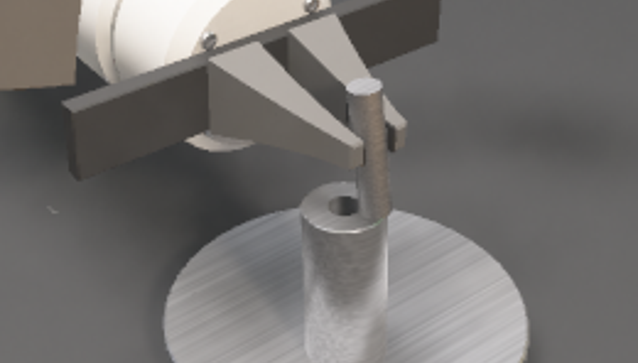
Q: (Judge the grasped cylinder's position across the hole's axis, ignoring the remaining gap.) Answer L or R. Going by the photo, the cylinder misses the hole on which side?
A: R
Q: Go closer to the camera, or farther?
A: Farther.
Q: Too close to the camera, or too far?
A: Too close.
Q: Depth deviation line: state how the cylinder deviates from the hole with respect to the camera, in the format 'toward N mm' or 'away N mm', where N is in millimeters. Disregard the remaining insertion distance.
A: toward 3.5 mm
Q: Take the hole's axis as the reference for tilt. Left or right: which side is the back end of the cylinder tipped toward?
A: Left
